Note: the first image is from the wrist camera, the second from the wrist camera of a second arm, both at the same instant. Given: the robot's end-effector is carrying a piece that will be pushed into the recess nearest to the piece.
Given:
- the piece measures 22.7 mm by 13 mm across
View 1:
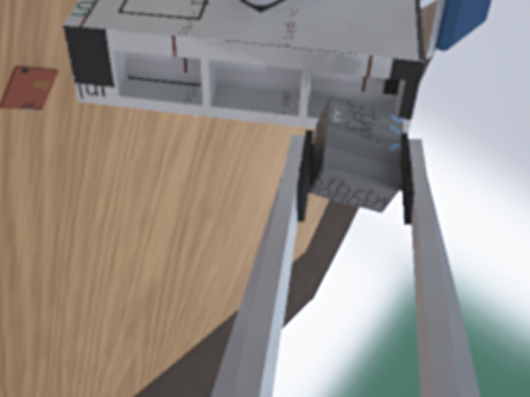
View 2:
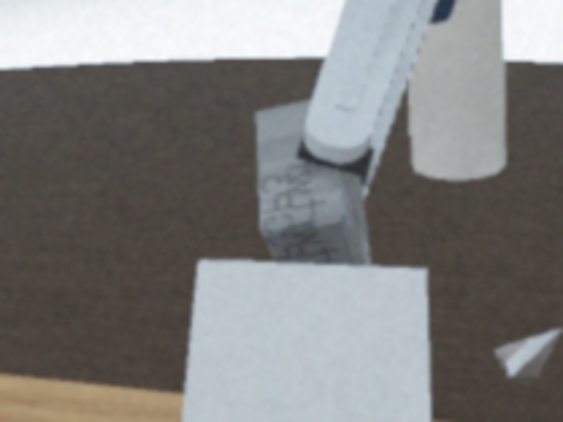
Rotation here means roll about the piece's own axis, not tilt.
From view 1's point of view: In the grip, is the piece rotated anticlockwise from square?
no

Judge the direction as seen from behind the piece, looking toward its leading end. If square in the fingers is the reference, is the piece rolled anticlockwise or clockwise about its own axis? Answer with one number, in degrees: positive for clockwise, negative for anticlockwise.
21
